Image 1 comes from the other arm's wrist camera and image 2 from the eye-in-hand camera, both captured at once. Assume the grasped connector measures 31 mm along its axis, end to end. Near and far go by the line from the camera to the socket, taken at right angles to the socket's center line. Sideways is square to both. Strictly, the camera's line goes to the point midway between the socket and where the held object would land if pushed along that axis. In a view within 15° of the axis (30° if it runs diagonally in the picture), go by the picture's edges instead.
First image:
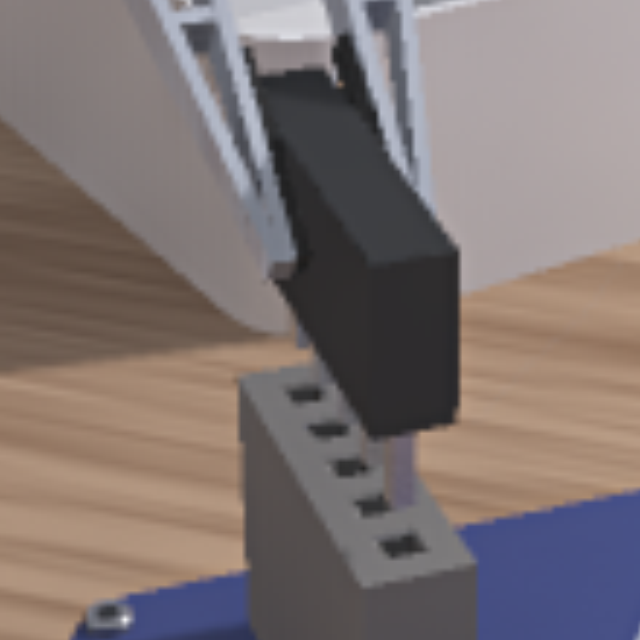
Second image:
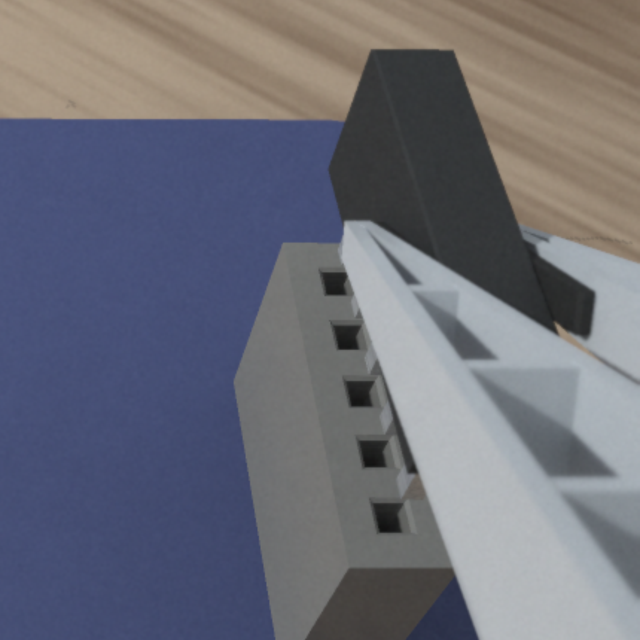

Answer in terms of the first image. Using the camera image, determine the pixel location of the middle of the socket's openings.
(350, 464)
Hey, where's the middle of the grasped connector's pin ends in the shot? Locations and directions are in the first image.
(349, 418)
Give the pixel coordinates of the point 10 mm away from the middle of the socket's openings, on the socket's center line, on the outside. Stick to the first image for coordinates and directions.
(348, 383)
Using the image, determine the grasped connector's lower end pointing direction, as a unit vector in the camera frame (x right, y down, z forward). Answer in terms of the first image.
[-0.01, 0.82, 0.57]
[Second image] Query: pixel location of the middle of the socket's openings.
(364, 391)
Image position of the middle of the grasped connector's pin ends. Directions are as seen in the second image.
(377, 366)
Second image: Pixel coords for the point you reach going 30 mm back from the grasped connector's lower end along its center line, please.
(458, 196)
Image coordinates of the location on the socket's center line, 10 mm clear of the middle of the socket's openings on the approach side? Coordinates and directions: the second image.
(387, 346)
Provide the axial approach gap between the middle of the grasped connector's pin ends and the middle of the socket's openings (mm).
5.8 mm
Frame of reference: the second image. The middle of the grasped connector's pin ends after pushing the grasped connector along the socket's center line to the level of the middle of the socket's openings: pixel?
(364, 391)
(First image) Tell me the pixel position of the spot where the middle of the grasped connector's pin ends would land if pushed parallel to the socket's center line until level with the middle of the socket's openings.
(350, 464)
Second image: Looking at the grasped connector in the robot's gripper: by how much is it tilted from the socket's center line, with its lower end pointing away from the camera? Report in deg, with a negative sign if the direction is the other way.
-2
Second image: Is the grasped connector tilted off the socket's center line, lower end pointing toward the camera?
Yes
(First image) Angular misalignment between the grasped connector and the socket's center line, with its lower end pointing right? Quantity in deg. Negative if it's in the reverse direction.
0
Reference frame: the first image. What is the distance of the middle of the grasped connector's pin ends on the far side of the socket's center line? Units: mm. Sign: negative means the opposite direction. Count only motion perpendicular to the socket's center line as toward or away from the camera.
0.0
